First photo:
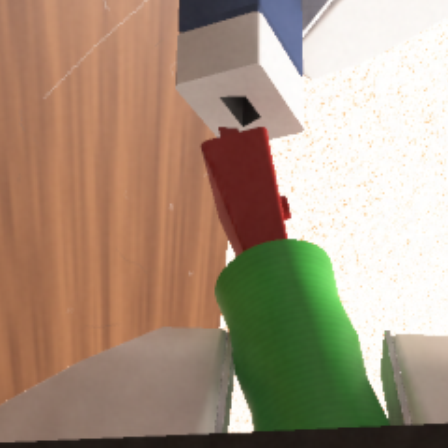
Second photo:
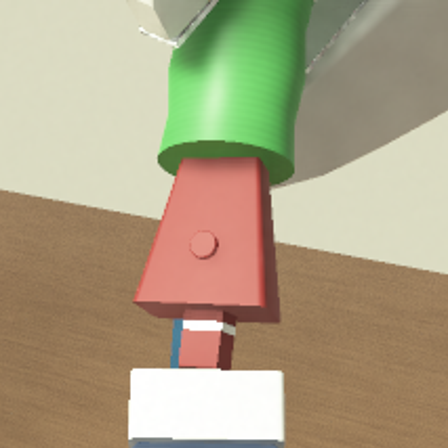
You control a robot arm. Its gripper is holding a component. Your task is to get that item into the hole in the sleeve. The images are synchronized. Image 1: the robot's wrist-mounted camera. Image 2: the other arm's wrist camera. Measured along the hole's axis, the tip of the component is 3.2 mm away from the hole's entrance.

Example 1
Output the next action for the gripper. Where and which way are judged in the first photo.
Swing the component's back end 13° left and 13° farther from the camera, pivoting on its tip. Roll it 18° counterclockwise, as seen from its back end. Shift the component 1.1 mm right and 1.1 mm closer to the camera. Then push it straight in.
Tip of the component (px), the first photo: [230, 141]
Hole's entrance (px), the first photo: [242, 109]
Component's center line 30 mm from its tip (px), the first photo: [307, 390]
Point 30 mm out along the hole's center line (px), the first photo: [239, 389]
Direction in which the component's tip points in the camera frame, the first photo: [-0.25, -0.82, 0.52]
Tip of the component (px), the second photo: [200, 368]
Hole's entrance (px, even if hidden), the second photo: [206, 393]
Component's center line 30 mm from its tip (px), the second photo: [240, 40]
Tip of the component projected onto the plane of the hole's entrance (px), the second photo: [200, 400]
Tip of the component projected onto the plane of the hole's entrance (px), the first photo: [231, 115]
